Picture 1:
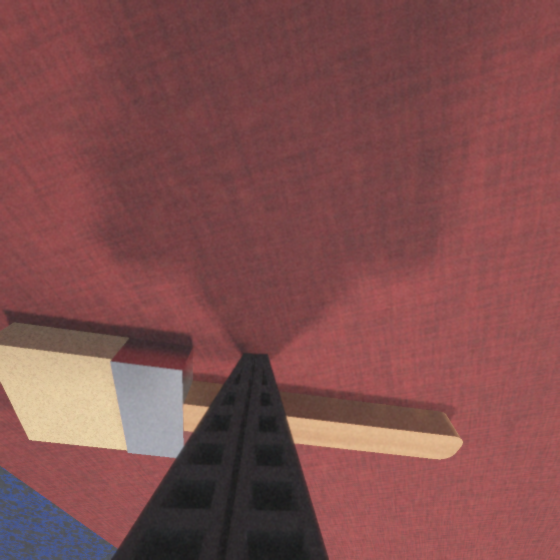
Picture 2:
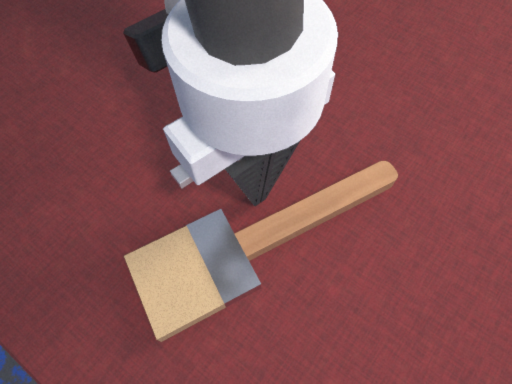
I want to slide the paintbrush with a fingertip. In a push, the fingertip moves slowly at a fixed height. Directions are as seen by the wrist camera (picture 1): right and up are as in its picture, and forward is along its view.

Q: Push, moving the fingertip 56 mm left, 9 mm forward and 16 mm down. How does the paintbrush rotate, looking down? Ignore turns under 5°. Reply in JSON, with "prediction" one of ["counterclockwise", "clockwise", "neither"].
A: {"prediction": "counterclockwise"}
